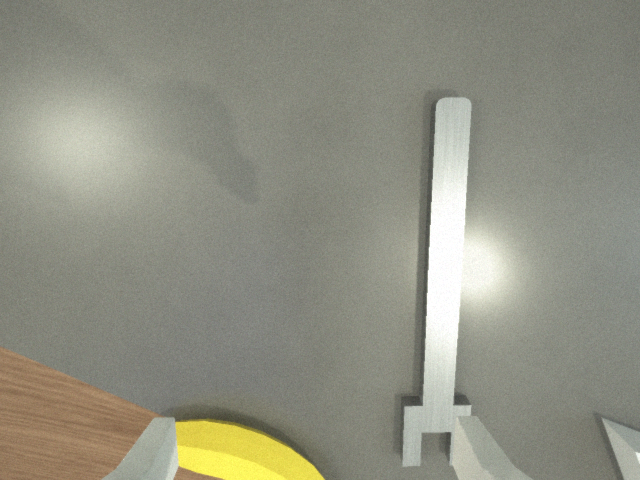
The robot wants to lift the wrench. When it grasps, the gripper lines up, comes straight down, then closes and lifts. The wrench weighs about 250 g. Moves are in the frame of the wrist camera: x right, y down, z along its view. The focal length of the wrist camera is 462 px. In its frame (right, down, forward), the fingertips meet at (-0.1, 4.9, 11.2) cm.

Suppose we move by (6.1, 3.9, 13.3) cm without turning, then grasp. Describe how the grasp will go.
It's held firmly, and lifts cleanly.

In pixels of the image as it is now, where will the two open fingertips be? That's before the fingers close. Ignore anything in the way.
(370, 406) and (496, 405)

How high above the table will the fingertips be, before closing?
0.5 cm
